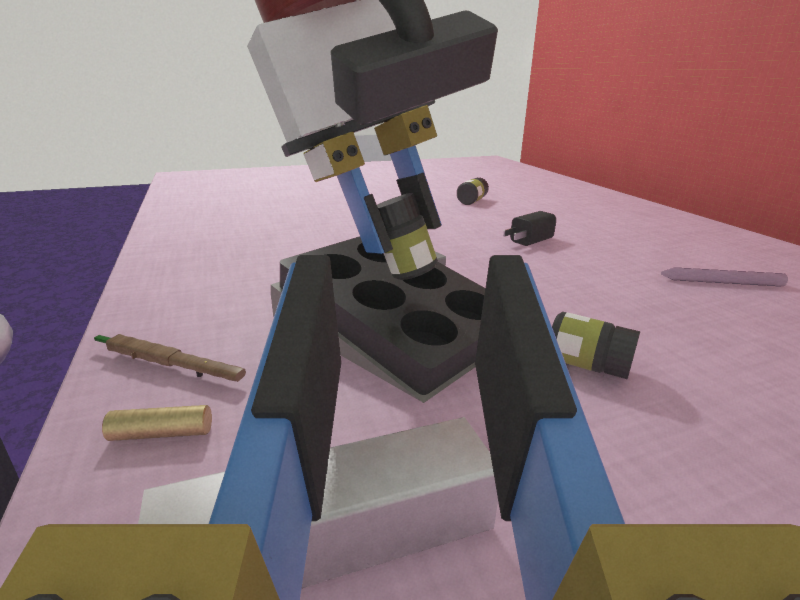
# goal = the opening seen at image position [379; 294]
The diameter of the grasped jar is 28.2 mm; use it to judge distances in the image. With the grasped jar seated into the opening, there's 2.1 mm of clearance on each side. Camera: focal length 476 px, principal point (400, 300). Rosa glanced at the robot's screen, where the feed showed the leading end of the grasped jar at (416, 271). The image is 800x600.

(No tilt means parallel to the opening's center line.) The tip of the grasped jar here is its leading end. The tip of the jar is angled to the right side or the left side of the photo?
It is angled to the right side.
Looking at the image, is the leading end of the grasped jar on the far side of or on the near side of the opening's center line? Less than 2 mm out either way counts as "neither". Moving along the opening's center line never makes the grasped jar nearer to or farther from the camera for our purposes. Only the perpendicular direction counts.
far side
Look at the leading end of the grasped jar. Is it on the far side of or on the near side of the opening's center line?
far side
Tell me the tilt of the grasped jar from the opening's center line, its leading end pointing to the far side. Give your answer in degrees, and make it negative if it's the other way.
-13.0
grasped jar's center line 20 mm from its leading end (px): (404, 239)
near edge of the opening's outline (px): (376, 309)
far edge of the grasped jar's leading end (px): (418, 265)
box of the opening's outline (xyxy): [352, 280, 405, 309]
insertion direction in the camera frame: [-0.14, 0.83, 0.54]
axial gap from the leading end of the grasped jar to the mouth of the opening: 17 mm
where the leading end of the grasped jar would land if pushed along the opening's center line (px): (411, 294)
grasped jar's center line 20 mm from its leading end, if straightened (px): (421, 240)
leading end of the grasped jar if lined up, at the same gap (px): (382, 270)
